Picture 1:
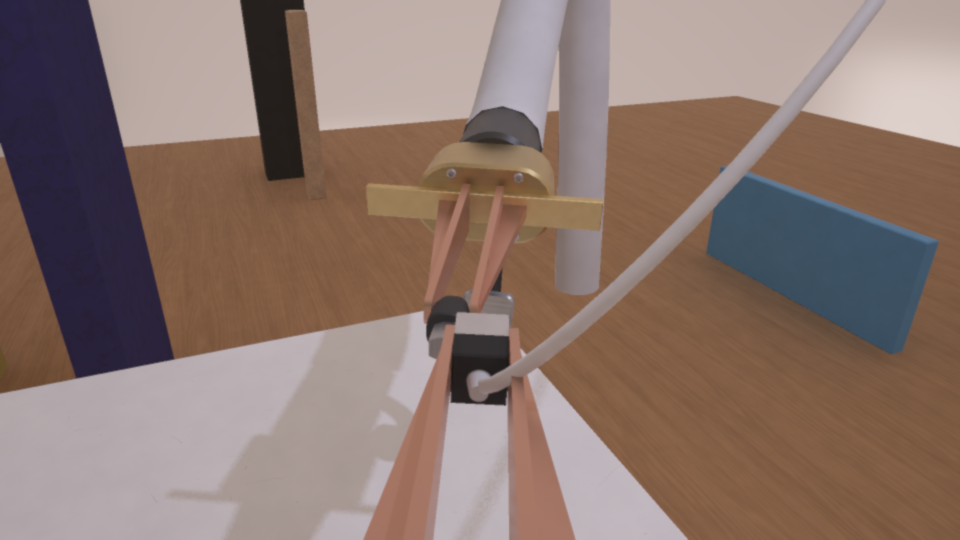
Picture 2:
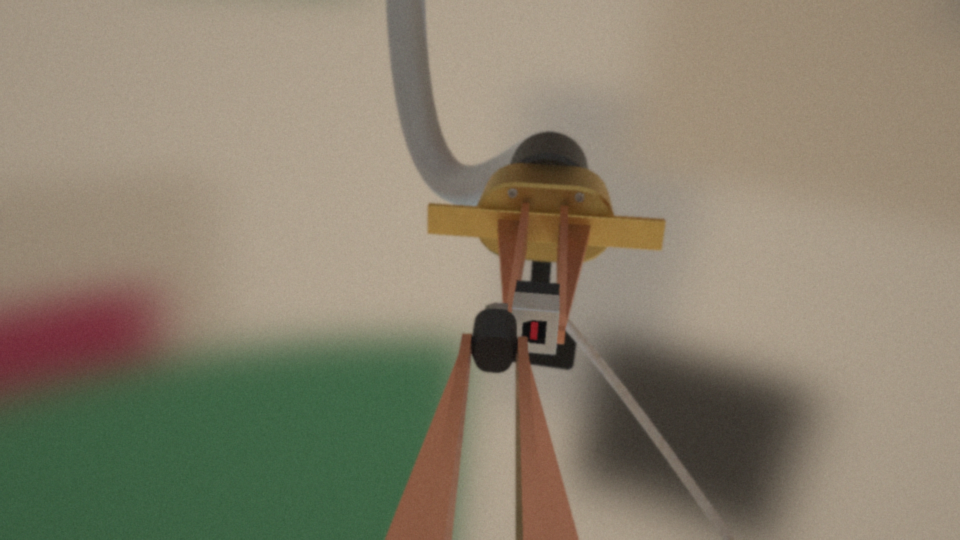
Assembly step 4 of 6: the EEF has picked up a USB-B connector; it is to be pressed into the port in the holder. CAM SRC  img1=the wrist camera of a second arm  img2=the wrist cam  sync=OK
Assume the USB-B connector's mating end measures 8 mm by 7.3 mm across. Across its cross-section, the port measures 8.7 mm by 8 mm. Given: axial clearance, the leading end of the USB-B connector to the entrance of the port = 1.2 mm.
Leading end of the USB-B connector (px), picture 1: (439, 349)
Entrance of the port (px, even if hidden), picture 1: (481, 336)
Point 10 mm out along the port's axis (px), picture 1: (482, 320)
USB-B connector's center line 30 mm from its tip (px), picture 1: (453, 310)
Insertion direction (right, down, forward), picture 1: [-0.02, 0.40, -0.92]
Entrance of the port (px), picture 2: (534, 331)
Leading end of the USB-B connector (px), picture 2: (496, 313)
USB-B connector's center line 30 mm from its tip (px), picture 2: (493, 354)
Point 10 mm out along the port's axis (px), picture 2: (532, 346)
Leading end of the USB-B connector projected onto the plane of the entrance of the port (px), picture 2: (496, 312)
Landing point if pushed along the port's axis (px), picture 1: (439, 351)
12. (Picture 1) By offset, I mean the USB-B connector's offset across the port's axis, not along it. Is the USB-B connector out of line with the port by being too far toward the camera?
No
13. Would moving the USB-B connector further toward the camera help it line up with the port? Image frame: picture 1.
Yes
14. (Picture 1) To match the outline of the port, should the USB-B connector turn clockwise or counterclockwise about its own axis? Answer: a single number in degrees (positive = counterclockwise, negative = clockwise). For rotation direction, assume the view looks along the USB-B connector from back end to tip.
0
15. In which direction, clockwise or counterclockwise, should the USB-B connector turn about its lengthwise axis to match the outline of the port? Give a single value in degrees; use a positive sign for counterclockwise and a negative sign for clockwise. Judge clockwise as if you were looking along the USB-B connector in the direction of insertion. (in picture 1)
0
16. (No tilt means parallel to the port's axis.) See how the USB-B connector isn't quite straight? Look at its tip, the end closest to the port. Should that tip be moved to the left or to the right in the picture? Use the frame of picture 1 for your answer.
Right
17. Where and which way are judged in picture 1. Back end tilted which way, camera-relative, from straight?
Away from the camera.
